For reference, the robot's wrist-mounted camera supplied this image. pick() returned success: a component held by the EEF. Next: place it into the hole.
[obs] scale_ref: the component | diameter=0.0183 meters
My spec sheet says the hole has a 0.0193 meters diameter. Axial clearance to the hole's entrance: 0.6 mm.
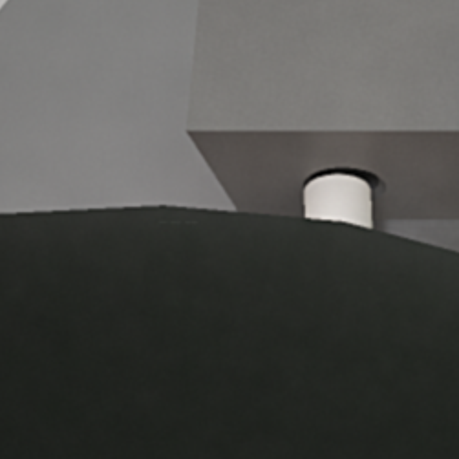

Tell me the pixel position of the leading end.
(337, 190)
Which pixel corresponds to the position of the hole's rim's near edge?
(345, 171)
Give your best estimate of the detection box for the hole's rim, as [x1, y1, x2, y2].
[310, 171, 379, 202]
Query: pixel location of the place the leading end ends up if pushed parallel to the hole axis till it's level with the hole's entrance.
(337, 188)
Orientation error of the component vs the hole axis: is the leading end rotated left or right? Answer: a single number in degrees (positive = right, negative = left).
-3
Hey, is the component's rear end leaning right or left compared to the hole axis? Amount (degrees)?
3 degrees right
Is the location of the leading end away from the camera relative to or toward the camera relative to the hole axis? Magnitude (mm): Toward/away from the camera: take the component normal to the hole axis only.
0.4 mm away
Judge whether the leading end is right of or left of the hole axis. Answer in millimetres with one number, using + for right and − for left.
-2.0
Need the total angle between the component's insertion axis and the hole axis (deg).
3
